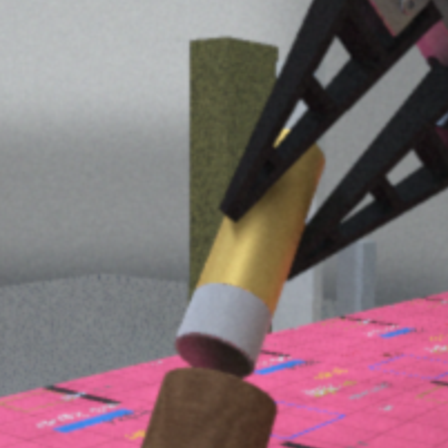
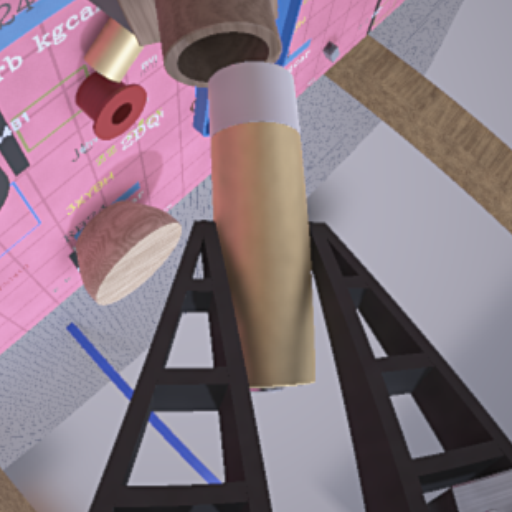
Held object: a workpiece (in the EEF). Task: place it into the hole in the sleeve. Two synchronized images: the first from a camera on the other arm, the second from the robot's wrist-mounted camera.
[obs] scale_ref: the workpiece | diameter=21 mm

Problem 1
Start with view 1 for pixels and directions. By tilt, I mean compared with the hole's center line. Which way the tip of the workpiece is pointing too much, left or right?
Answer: It points too much to the left.
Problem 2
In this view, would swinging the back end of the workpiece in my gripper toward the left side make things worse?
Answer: No
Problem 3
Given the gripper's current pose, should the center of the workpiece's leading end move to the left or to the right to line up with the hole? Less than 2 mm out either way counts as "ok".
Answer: right
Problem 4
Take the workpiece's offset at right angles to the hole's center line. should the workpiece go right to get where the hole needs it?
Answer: yes
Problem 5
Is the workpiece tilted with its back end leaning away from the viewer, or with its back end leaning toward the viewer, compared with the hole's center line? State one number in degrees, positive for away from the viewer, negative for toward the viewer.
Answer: 5
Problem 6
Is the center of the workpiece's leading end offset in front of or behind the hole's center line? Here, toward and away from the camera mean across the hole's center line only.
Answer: in front
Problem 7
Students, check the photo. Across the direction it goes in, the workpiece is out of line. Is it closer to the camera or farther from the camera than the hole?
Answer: Closer
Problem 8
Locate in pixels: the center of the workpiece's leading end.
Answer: (213, 357)
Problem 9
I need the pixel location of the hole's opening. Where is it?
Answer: (220, 393)
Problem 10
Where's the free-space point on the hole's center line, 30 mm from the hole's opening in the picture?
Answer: (251, 289)
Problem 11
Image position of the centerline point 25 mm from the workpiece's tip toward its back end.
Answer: (244, 277)
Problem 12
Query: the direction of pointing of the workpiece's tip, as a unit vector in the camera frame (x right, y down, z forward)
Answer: [-0.35, 0.85, -0.39]
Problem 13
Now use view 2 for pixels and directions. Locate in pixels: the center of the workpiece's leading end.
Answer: (250, 82)
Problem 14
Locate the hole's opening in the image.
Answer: (223, 58)
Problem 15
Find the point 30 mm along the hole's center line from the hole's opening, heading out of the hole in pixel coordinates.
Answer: (244, 172)
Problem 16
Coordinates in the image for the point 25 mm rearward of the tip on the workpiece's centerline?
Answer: (258, 180)
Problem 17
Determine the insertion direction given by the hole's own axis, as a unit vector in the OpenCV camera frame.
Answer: [-0.10, -0.94, 0.32]
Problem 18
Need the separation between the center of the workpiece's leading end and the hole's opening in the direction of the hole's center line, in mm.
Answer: 6.9
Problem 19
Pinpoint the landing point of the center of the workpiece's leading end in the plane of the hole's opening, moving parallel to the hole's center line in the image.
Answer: (245, 59)
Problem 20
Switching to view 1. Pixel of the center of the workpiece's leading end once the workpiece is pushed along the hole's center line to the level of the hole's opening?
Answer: (206, 383)
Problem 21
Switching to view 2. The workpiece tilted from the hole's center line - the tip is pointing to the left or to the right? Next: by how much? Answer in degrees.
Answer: 6 degrees right
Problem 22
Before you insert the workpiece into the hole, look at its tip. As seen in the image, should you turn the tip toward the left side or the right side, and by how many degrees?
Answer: The left side, 6 degrees
